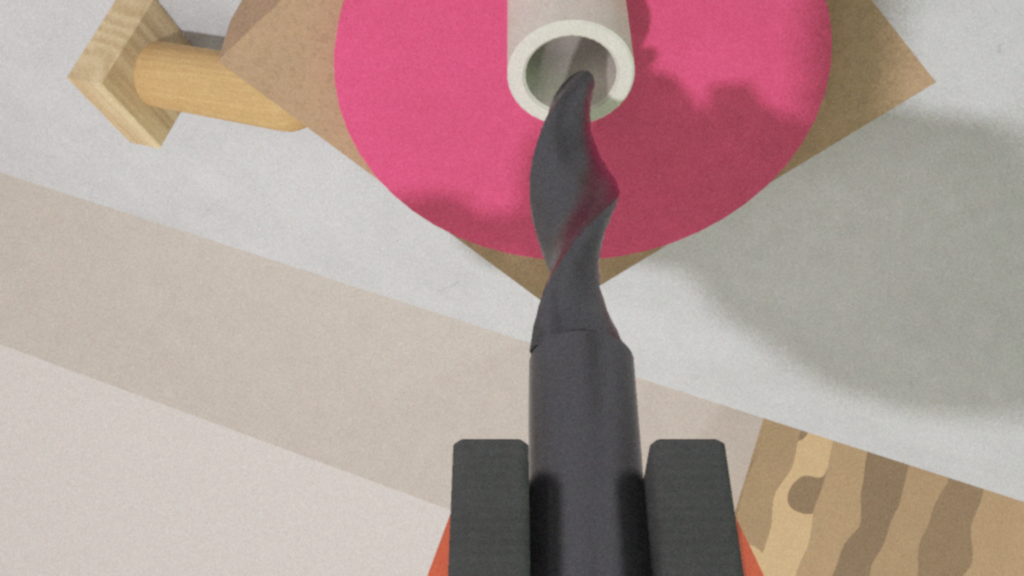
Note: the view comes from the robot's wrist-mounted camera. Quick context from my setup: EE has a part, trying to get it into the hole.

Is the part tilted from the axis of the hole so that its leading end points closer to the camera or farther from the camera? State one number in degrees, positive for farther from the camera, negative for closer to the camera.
-0.4
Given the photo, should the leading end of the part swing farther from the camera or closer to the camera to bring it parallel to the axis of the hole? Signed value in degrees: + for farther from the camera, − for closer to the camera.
0.4
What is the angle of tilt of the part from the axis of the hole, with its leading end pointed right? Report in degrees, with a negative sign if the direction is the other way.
0.7
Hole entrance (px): (570, 76)
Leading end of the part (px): (570, 102)
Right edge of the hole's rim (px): (616, 72)
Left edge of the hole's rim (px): (525, 79)
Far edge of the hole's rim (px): (573, 112)
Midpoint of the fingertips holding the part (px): (585, 476)
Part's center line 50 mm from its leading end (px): (581, 373)
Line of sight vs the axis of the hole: 35.9°
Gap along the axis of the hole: 7 mm
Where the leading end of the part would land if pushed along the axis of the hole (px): (569, 75)
